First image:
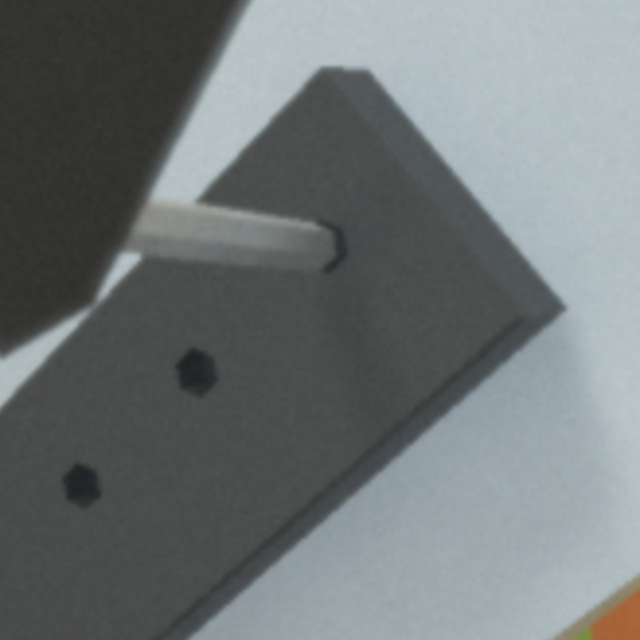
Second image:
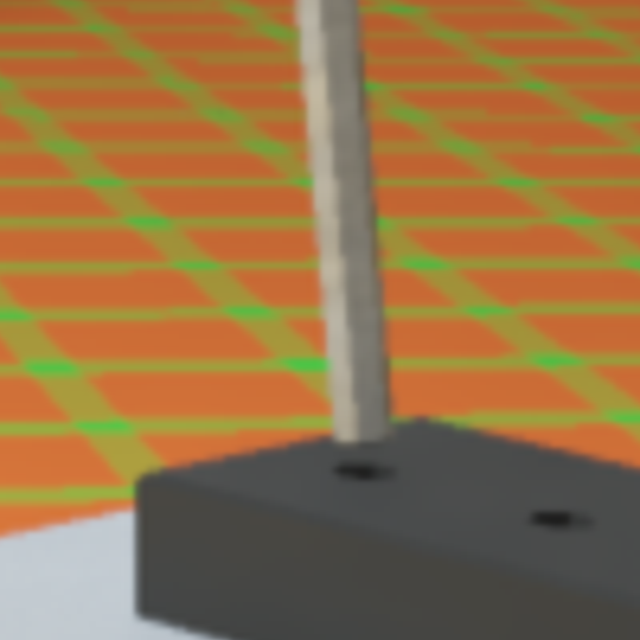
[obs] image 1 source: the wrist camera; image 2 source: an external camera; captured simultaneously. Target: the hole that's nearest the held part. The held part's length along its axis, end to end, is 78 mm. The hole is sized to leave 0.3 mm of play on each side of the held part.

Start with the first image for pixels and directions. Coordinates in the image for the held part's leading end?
(314, 247)
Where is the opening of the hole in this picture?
(324, 247)
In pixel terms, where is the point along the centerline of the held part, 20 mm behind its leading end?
(227, 236)
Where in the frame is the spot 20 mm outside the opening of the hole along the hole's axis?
(206, 262)
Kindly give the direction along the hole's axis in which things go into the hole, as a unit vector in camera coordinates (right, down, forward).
[0.57, -0.17, 0.81]
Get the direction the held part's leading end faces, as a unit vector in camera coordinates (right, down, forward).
[0.45, -0.08, 0.89]
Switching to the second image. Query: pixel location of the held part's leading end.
(365, 442)
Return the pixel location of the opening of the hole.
(365, 471)
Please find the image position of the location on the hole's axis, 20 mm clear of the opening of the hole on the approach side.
(375, 165)
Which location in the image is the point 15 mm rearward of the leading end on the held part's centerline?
(345, 209)
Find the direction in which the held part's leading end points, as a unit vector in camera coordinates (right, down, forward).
[0.06, 0.98, 0.18]
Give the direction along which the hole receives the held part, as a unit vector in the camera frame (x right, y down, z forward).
[-0.06, 0.96, 0.29]
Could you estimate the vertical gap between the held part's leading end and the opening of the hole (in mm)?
1.9
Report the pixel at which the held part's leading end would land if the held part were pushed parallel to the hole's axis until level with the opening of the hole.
(364, 471)
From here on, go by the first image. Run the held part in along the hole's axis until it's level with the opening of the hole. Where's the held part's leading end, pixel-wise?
(325, 246)
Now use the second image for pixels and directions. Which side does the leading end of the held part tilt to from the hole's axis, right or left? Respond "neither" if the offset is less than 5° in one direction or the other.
right
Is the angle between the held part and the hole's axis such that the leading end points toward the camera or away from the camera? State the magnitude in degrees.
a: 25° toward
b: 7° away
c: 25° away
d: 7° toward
d
